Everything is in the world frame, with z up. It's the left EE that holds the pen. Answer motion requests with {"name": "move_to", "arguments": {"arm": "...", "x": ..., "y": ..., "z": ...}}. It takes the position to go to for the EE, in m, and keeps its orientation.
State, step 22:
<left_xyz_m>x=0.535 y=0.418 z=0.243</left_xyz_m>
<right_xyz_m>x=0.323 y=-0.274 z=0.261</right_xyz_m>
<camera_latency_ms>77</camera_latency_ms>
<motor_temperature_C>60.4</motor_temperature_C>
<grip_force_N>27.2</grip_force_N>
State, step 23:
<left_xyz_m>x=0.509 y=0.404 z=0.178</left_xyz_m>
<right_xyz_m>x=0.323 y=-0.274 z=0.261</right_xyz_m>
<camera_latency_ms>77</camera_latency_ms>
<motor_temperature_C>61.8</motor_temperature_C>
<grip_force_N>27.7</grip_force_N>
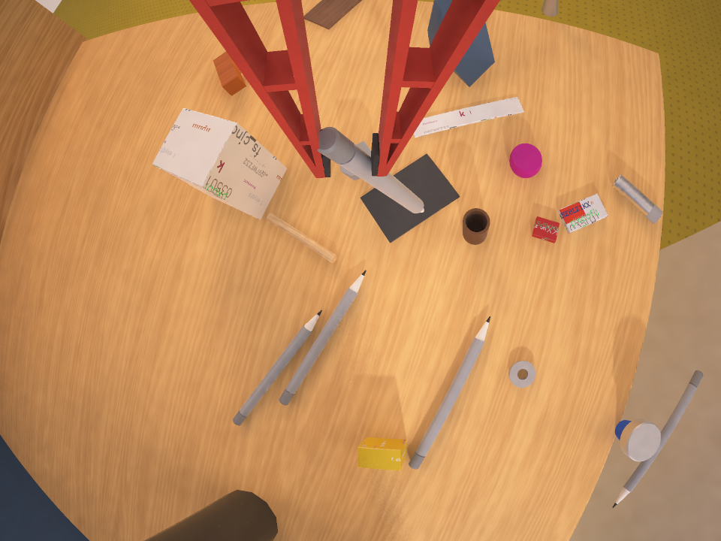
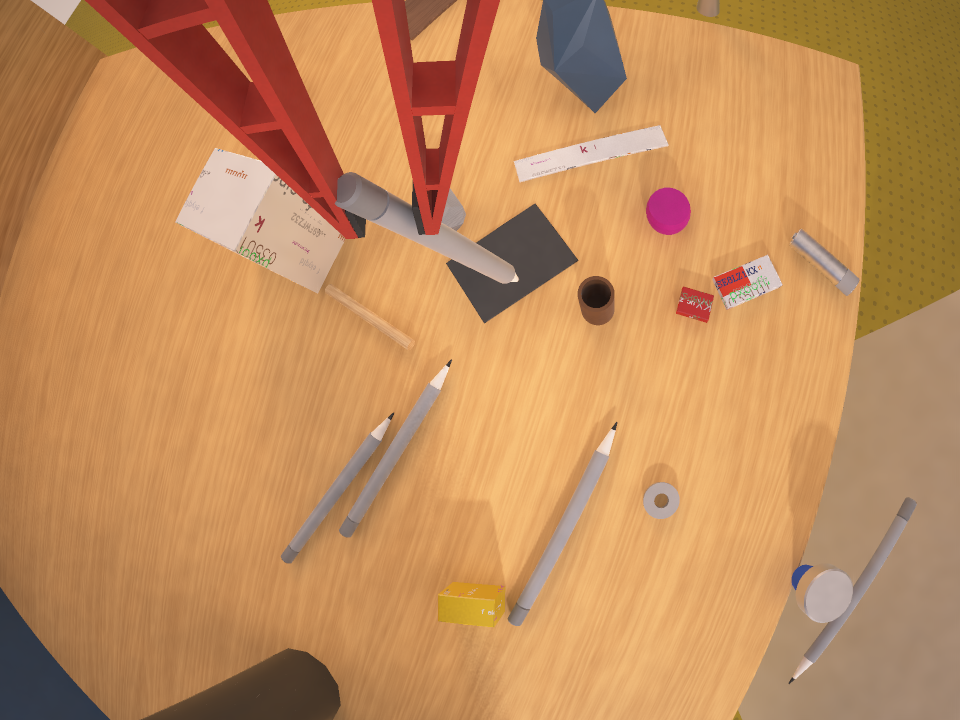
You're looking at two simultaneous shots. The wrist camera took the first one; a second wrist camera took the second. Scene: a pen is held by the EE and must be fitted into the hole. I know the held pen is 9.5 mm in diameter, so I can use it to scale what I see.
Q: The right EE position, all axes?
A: x=0.323 y=-0.274 z=0.261
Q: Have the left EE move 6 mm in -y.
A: {"name": "move_to", "arguments": {"arm": "left", "x": 0.509, "y": 0.398, "z": 0.178}}
